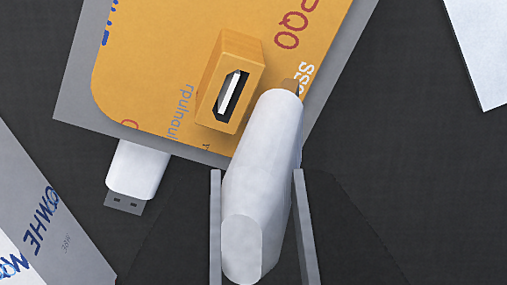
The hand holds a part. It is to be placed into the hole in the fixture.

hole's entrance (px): (228, 95)
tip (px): (286, 109)
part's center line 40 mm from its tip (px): (241, 248)
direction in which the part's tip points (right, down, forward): [0.27, -0.37, 0.89]
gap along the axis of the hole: 16 mm
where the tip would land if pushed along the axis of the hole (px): (278, 72)
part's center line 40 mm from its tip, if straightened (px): (321, 268)

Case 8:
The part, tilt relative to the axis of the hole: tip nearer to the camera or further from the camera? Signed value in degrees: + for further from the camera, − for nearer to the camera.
+5

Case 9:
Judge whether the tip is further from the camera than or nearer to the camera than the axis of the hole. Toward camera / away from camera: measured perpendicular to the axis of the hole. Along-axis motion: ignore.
nearer

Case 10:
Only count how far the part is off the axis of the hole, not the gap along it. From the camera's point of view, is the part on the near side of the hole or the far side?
The near side.

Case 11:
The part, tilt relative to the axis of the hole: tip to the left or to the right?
right

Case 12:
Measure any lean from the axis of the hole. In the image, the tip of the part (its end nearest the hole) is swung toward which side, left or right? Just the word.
right

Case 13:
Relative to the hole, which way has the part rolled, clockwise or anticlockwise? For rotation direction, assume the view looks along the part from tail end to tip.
anticlockwise

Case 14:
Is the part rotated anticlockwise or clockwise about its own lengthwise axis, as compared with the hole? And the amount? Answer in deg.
anticlockwise, 21°
